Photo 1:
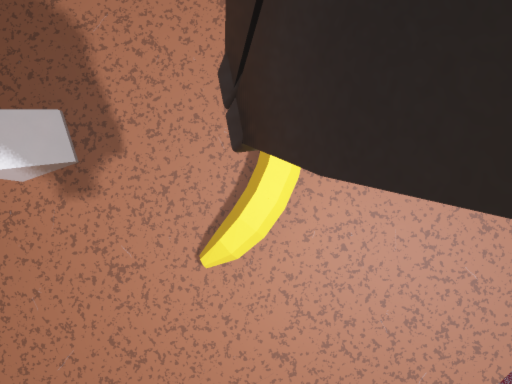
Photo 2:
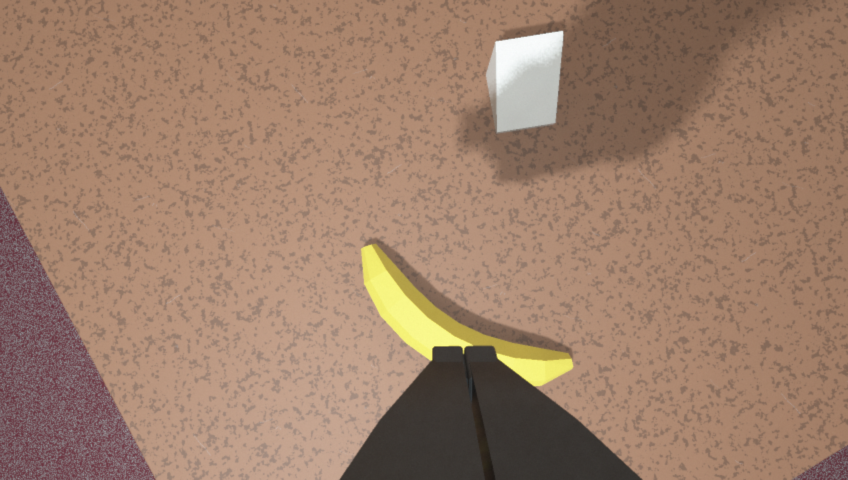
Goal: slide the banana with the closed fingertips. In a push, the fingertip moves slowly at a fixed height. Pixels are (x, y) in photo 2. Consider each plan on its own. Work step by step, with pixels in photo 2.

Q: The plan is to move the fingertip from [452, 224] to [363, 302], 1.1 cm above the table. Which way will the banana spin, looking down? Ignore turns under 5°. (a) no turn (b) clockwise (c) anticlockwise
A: Center of mass: [452, 334]
Looking along the push, its line passes 4.7 cm right of the center of mass.
Pushing on the right turns it counterclockwise.
Answer: c

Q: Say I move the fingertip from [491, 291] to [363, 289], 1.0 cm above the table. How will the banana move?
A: Center of mass: [452, 334]
Looking along the push, its line passes 2.5 cm right of the center of mass.
Pushing on the right turns it counterclockwise.
Answer: It slides, and turns counterclockwise by about 20° (seen from above).
